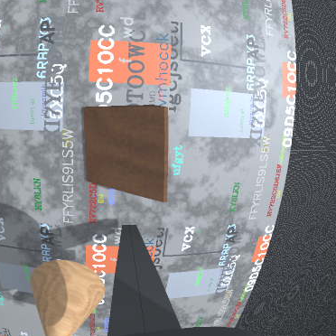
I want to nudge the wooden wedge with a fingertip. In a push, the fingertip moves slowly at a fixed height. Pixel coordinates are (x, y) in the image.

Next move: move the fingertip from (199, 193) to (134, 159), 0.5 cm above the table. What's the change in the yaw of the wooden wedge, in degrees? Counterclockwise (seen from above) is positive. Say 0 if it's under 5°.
-25
